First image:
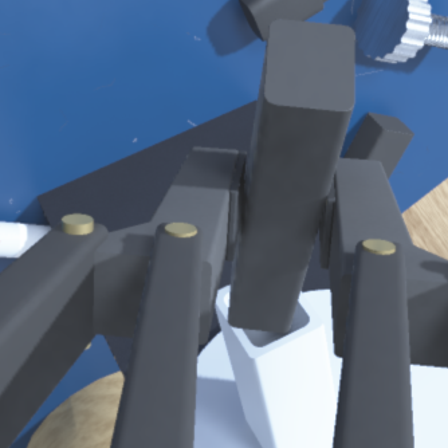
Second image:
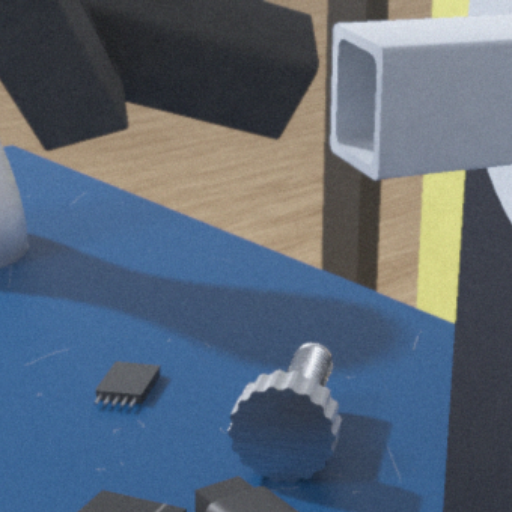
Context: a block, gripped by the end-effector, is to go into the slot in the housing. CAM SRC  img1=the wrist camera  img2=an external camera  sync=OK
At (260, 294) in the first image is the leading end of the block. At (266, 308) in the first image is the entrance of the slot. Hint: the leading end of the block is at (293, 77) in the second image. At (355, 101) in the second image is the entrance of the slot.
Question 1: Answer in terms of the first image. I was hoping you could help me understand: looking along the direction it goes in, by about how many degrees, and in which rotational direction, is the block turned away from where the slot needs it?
30° clockwise

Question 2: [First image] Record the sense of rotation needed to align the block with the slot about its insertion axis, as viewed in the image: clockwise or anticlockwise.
anticlockwise

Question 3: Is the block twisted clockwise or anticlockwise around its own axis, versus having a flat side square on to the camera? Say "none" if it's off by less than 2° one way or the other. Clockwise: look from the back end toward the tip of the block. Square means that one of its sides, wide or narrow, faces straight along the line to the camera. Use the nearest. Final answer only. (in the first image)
anticlockwise

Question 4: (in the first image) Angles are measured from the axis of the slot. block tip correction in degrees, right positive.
11

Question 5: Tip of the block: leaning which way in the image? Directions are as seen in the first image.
Left

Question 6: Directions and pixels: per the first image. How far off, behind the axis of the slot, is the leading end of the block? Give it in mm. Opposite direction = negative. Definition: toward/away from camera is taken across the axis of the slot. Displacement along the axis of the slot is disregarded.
-6

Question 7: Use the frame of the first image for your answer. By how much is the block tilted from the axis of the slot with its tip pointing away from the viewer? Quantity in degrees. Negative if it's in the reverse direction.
14

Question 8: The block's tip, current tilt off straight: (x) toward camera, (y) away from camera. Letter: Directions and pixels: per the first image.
y
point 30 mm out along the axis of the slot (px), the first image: (246, 220)
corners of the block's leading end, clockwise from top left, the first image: (232, 256), (293, 262), (290, 334), (226, 327)
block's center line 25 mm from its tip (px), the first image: (273, 236)
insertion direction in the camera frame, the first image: [0.19, 0.71, 0.67]
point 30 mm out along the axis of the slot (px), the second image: (184, 115)
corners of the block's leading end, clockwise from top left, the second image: (310, 9), (320, 68), (276, 145), (268, 86)
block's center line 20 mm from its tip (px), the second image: (174, 45)
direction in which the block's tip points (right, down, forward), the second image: [0.85, 0.16, 0.50]
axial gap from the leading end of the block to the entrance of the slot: 12 mm
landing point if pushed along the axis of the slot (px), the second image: (362, 72)
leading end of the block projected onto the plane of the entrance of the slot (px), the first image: (268, 328)
